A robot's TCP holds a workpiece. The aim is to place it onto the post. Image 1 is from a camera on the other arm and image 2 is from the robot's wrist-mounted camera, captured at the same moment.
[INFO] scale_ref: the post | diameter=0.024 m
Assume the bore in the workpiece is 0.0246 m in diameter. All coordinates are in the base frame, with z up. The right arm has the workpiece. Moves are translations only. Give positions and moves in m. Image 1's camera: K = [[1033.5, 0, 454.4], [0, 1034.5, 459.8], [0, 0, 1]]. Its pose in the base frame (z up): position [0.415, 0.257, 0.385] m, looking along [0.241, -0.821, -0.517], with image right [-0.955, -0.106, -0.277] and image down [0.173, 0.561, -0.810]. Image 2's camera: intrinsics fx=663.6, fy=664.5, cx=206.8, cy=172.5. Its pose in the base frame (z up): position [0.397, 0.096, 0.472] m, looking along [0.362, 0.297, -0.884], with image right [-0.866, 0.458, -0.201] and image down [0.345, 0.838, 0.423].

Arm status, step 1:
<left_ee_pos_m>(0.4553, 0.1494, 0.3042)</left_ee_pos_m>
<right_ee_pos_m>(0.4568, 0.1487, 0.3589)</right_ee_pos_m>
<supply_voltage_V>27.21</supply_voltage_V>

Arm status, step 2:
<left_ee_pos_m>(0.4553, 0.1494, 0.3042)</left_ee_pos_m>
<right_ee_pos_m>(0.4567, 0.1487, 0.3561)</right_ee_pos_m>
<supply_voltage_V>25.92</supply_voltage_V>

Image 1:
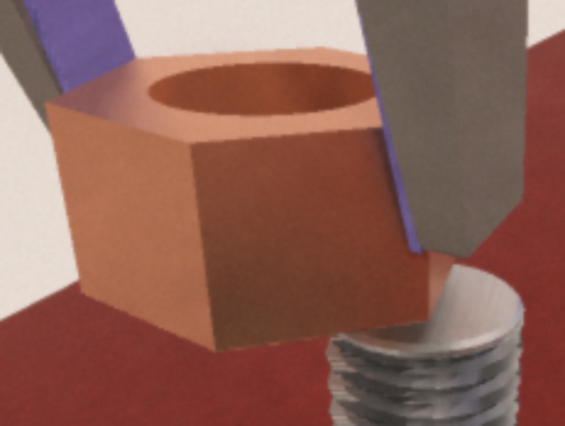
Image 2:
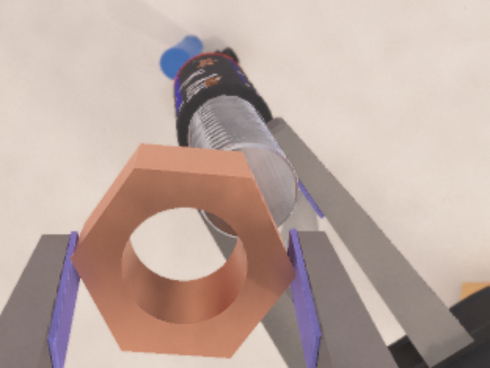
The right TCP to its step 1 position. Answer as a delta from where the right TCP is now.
(0.0001, 0.0000, 0.0028)
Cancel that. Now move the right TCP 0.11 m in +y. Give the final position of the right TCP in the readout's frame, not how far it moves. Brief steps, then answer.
Now at (0.4567, 0.1487, 0.3561)
Move by (0.0000, 0.1100, 0.0000)
x: 0.4567 + 0.0000 = 0.4567
y: 0.1487 + 0.1100 = 0.2587
z: 0.3561 + 0.0000 = 0.3561
Answer: (0.4567, 0.2587, 0.3561)
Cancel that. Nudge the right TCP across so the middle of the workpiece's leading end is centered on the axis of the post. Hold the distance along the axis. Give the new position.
(0.4410, 0.1487, 0.3513)
